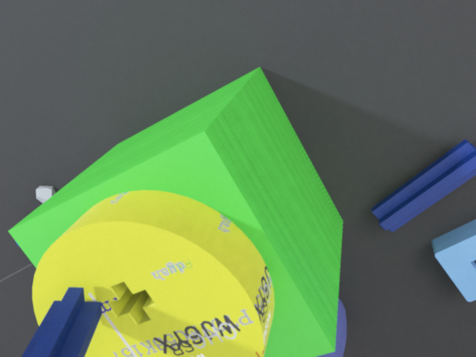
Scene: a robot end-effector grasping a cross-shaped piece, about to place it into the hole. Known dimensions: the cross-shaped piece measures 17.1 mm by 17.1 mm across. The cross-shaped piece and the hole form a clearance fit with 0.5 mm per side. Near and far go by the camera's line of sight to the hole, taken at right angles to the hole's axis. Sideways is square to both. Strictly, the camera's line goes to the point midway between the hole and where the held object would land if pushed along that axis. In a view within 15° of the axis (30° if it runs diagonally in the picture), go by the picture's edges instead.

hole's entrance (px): (130, 304)
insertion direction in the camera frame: [0.23, -0.41, 0.88]
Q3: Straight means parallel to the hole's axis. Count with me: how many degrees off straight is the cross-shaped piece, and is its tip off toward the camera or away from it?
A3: 11 degrees, away from the camera.
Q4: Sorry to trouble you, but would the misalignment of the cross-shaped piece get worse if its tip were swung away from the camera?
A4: Yes
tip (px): (78, 306)
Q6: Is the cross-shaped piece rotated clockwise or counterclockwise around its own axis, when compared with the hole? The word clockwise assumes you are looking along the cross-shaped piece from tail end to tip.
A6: clockwise
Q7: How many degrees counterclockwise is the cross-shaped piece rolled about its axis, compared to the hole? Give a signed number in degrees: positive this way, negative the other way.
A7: -32
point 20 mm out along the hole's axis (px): (105, 342)
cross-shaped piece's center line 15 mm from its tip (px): (65, 333)
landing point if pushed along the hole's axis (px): (85, 297)
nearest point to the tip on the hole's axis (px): (124, 313)
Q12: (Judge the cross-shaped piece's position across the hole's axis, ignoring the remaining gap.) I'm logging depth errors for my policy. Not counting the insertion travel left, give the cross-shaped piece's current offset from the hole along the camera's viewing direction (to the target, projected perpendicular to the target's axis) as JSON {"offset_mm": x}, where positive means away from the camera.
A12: {"offset_mm": 10}
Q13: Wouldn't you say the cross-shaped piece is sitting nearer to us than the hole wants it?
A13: No
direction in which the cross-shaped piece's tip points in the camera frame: [0.00, -0.36, 0.93]
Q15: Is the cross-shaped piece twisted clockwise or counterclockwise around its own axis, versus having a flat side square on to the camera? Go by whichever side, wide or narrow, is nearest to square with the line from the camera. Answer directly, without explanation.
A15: counterclockwise
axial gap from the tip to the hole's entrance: 5 mm
